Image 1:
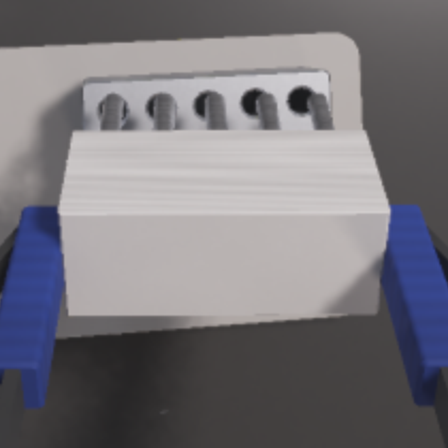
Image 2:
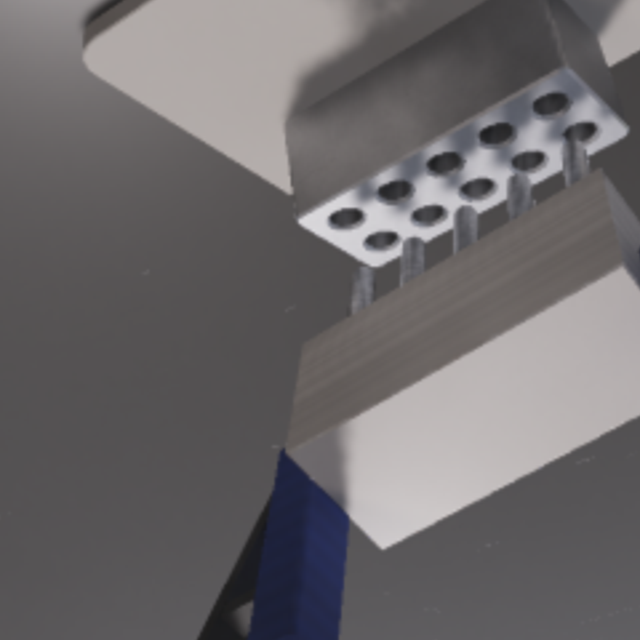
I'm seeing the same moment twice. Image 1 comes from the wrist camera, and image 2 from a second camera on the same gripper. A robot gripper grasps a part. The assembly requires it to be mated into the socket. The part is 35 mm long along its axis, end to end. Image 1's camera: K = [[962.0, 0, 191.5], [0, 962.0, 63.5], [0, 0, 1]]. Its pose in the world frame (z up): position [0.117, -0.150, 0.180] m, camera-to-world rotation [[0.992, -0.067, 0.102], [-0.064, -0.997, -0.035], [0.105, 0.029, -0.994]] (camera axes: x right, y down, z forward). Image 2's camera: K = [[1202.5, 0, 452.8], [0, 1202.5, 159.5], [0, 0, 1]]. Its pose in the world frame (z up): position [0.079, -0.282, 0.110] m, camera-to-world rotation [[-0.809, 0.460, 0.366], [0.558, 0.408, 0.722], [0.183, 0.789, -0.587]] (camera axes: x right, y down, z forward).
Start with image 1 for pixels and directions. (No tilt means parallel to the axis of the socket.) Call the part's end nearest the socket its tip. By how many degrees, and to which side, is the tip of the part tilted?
5° to the right
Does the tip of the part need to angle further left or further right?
Further left
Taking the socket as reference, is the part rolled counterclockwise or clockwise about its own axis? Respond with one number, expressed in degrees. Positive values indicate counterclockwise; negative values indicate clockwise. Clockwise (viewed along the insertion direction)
-1
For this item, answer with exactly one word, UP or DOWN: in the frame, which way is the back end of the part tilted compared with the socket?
DOWN
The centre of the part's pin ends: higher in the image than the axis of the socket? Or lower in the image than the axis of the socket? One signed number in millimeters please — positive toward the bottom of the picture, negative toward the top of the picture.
-1.9
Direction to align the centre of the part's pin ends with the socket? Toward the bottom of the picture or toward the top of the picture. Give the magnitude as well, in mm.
1.9 mm down
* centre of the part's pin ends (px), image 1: (215, 123)
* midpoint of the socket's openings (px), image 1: (209, 129)
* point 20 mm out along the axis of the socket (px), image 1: (226, 143)
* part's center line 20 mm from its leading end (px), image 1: (219, 197)
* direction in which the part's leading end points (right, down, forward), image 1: [-0.01, -0.47, 0.88]
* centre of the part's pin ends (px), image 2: (483, 237)
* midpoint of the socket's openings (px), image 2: (461, 177)
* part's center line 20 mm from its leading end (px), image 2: (489, 331)
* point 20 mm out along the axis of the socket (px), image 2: (492, 309)
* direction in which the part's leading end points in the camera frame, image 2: [-0.01, -0.47, 0.88]
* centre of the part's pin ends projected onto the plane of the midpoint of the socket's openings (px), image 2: (470, 183)
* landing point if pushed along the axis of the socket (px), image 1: (208, 118)
